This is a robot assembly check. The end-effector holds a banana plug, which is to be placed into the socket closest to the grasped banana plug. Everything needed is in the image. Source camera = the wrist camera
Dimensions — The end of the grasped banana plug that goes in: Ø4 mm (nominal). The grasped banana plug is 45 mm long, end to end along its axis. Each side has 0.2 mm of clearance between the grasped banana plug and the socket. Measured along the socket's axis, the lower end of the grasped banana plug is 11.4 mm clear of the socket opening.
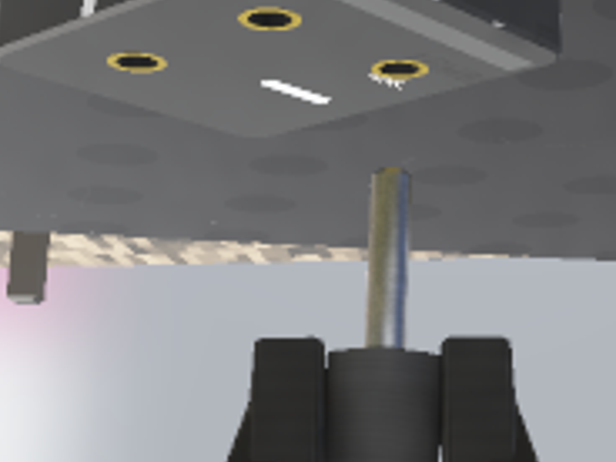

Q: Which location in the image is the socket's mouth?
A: (399, 68)

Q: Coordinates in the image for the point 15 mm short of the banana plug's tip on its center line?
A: (385, 323)

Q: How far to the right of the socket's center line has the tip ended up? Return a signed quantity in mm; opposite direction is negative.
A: -1

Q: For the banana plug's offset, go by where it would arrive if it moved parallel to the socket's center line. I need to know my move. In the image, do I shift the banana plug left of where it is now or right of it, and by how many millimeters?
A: Right of it, 1 mm

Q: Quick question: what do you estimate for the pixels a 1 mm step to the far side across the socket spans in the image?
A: 3.1

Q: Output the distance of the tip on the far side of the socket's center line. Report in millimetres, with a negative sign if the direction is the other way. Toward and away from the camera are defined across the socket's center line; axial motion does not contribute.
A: -2

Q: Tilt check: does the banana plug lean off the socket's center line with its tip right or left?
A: Right

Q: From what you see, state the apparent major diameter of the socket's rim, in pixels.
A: 41 px

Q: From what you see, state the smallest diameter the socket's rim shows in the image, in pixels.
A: 13 px

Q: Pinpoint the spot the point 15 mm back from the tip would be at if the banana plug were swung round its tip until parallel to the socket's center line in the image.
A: (391, 323)

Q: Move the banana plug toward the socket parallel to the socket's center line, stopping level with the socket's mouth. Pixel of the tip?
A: (392, 62)

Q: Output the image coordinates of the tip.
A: (392, 170)

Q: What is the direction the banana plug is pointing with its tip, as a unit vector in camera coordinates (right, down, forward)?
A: [0.03, -0.93, 0.36]

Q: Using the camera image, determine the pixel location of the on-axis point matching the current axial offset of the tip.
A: (399, 176)
